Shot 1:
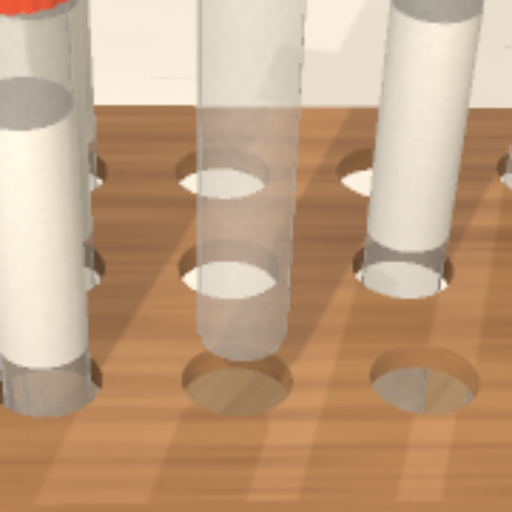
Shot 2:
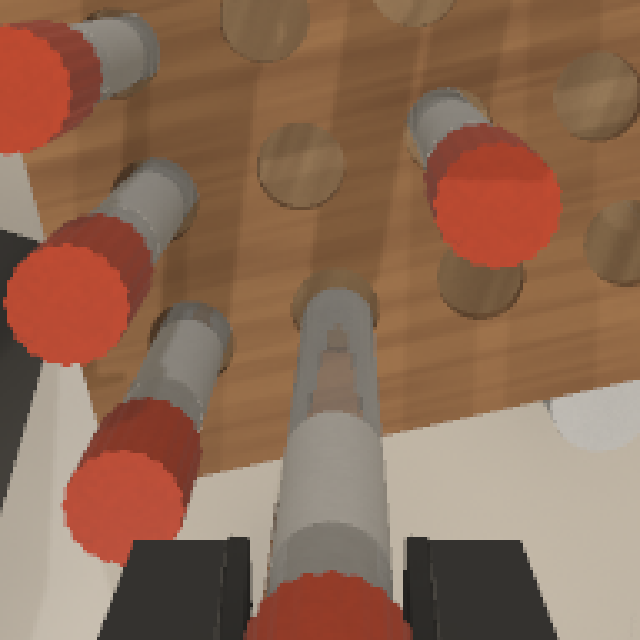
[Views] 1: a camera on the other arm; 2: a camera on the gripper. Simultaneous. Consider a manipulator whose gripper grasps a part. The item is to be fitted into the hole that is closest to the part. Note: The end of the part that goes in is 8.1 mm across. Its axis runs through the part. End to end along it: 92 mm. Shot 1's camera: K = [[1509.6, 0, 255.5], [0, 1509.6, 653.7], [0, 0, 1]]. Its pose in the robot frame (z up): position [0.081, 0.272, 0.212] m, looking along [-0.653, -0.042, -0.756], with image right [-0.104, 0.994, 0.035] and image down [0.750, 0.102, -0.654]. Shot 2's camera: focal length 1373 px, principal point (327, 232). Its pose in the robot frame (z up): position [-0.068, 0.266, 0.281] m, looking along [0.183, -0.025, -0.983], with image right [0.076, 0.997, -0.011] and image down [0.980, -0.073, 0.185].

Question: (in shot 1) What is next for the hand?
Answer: It's lined up and straight, so guide it straight in.
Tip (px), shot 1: (241, 336)
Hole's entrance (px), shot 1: (237, 379)
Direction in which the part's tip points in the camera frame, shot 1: [-0.03, 0.65, 0.76]
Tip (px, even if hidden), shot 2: (337, 320)
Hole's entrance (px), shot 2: (335, 310)
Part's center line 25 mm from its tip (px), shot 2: (336, 384)
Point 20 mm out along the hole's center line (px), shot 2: (334, 356)
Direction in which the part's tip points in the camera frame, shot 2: [0.01, -0.19, 0.98]
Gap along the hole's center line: 0.0050 m
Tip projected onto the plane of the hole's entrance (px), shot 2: (337, 310)
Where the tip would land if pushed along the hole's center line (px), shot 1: (240, 379)
